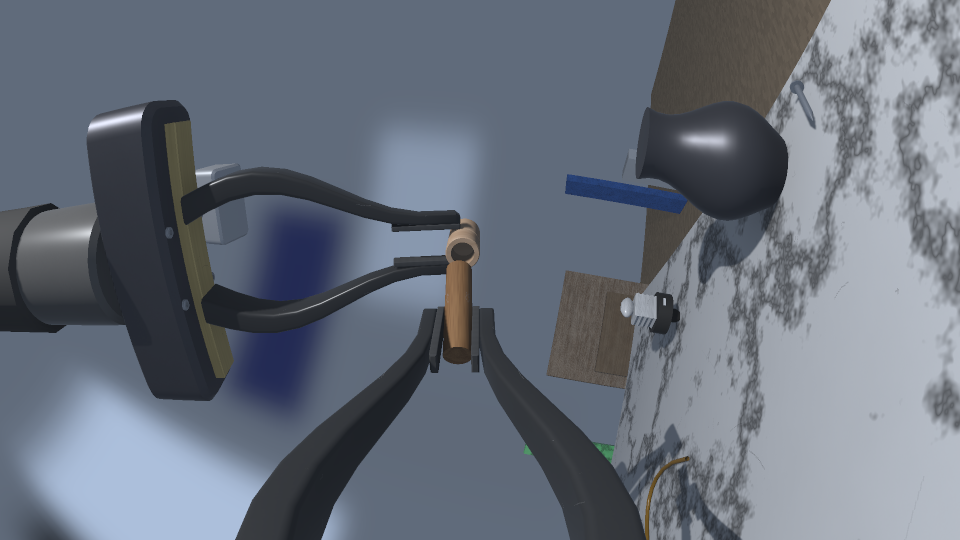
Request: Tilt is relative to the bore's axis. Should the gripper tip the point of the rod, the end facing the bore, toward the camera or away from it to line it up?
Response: Away from it
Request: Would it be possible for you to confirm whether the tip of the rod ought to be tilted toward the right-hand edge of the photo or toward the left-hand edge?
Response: It ought to be tilted toward the right-hand edge.
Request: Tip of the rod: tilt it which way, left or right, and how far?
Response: 3.9° to the right
